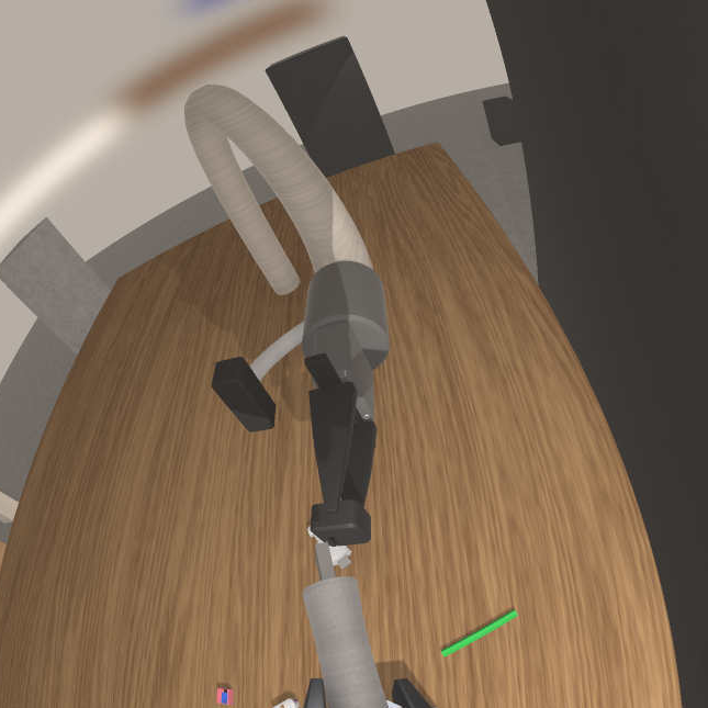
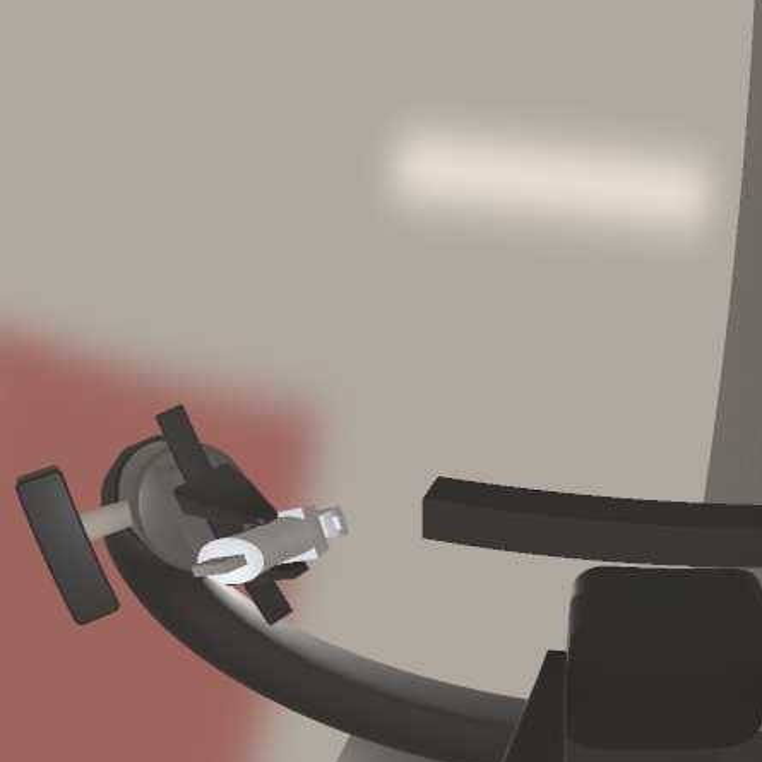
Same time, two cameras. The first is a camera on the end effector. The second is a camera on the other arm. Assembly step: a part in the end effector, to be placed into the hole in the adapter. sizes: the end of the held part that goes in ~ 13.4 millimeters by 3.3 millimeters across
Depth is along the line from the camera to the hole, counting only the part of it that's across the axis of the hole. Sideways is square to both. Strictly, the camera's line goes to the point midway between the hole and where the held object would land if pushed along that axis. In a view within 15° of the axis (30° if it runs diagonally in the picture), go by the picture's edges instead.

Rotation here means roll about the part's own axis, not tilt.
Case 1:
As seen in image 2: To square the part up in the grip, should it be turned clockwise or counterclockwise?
counterclockwise
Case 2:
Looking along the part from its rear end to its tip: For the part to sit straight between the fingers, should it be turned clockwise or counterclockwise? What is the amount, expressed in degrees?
4.1° clockwise
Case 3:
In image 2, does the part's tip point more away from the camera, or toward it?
toward
